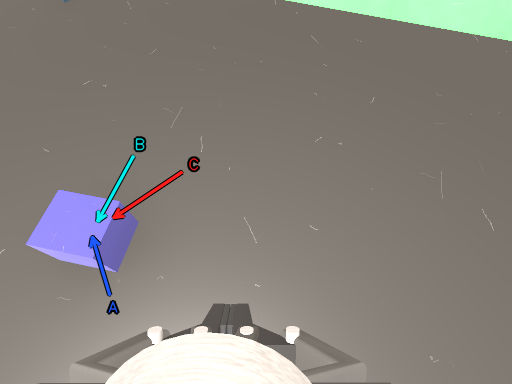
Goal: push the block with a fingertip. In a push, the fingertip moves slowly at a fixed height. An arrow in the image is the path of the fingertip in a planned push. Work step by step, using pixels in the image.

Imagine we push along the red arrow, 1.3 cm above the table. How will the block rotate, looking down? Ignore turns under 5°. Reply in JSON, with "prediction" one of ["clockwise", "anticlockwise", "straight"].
Center of mass: (88, 232)
Path: (181, 172) to (114, 217)
The line of the push goes through the center of mass.
The fingertip meets that side 37° from head-on, so it slides along it, and the force ends up left of the center of mass.
That turns it clockwise.
Answer: {"prediction": "clockwise"}
